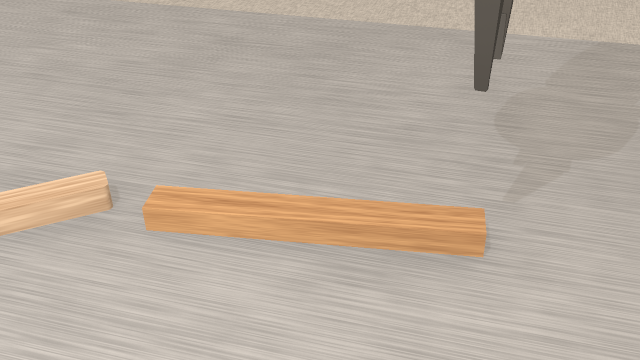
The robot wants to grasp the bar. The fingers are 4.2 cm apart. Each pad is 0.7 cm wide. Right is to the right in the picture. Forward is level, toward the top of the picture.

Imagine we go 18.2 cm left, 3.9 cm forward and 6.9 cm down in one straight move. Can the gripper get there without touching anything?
Yes
